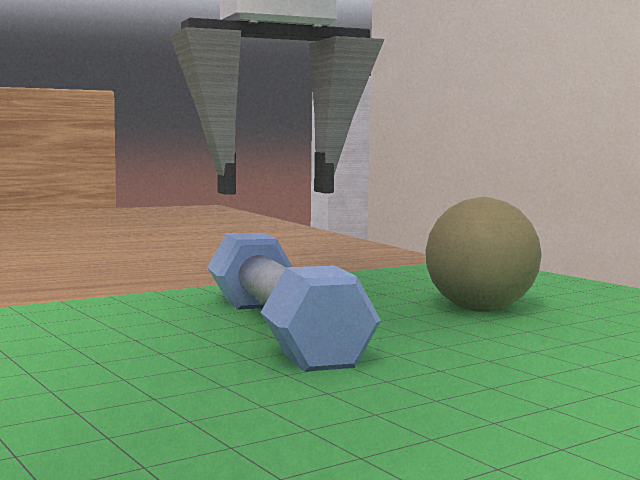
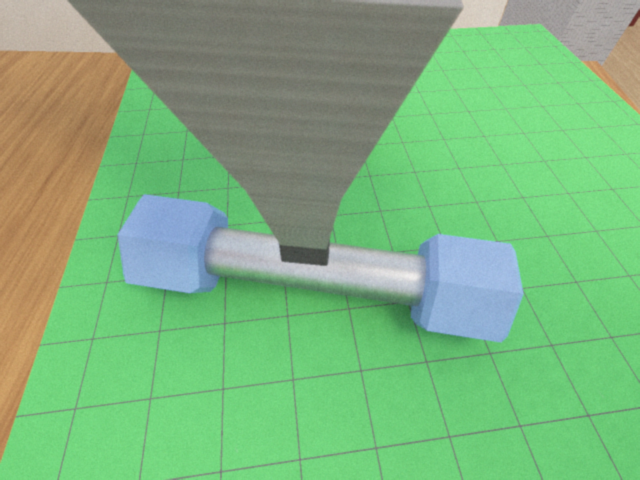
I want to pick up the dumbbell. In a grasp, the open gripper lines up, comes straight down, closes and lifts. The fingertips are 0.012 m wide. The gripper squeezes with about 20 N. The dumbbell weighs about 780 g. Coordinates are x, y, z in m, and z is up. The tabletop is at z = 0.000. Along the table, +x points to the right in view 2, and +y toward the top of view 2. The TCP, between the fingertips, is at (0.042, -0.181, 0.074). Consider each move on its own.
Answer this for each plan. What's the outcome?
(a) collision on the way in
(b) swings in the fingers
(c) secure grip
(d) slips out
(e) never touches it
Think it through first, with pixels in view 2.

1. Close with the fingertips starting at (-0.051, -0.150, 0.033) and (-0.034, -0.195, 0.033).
Open fingertips: (127, 204) and (136, 283)
Their height above the table: 0.033 m
Way in: clear.
The fingers overlap it by 0.009 m from their tips.
They meet a corner or a slope.
That's too steep for friction to hold.
Answer: d

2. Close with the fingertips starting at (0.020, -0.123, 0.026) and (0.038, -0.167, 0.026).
Open fingertips: (276, 177) and (306, 242)
Their height above the table: 0.026 m
Way in: a finger hits the dumbbell at (296, 247).
Answer: a

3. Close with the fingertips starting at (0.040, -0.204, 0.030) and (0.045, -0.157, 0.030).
Open fingertips: (308, 309) and (320, 220)
Their height above the table: 0.030 m
Way in: clear.
The fingers overlap it by 0.003 m from their tips.
They meet a corner or a slope.
That's too steep for friction to hold.
Answer: d
